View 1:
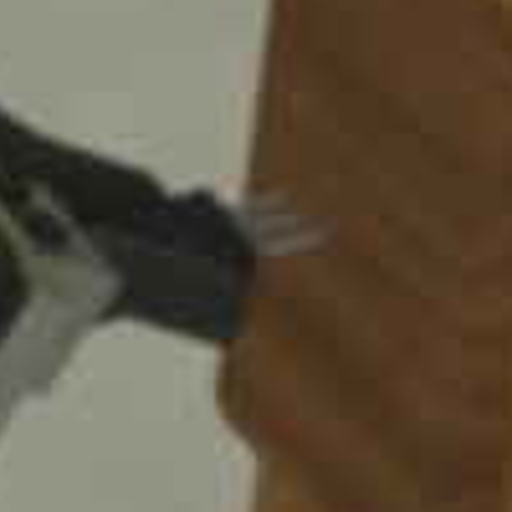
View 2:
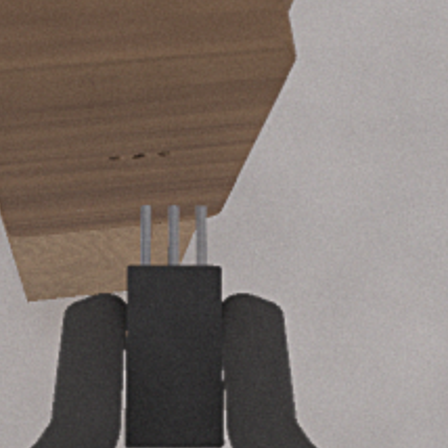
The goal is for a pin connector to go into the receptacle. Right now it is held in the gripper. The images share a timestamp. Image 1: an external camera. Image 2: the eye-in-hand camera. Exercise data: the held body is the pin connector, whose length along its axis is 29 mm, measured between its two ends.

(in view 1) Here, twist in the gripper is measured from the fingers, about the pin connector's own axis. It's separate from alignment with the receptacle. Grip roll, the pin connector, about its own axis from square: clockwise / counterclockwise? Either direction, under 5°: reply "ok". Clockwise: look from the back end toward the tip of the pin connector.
ok
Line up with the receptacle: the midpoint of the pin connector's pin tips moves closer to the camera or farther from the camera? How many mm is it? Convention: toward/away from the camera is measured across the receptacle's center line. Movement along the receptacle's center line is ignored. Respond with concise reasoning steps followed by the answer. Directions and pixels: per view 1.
View 1: tip at (300, 216), receptacle at (362, 263)
View 2: tip at (173, 207), receptacle at (139, 156)
Let g be the gap along the axis, d the offset away from view 1's camera, and s the offset downward in view 1
s ≈ -7.0 mm
In view 1 it looks 4.3 mm out along the axis: 0.86 g + 0.51 d = 4.3
In view 2 it looks 3.5 mm across the axis (right is positive): -0.74 d + 0.68 s = 3.5
Solving: g = 11.6 mm, d = -11.2 mm
Final answer: farther, 11.2 mm
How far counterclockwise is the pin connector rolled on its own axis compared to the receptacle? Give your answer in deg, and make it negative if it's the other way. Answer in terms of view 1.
3
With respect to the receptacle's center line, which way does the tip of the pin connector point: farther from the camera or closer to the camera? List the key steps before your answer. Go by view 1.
Tip at (300, 216)
10 mm back along its center line: (216, 239)
If it were straight, that would be at (222, 245)
The difference has a component of 4.4 px farther from the camera
At about 4.72 px/mm, that's 4.4 / 4.72 = 0.9 mm
Its back end leans asin(0.9 / 10) = 5° that way, so its tip points closer to the camera
Final answer: closer
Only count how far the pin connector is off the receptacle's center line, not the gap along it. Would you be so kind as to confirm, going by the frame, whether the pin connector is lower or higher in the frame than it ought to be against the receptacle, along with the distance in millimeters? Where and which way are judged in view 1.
Higher, 7.0 mm
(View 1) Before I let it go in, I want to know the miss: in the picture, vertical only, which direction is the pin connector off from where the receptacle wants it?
Up
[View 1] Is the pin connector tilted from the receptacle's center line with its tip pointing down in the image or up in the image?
down
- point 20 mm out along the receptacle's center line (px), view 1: (209, 321)
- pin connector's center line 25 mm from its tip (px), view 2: (173, 410)
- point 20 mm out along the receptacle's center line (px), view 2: (156, 293)
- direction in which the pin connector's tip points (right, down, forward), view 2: [0.00, -0.95, 0.31]
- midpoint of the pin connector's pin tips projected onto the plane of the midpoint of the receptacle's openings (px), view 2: (161, 121)
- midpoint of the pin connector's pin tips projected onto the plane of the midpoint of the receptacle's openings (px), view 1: (389, 183)
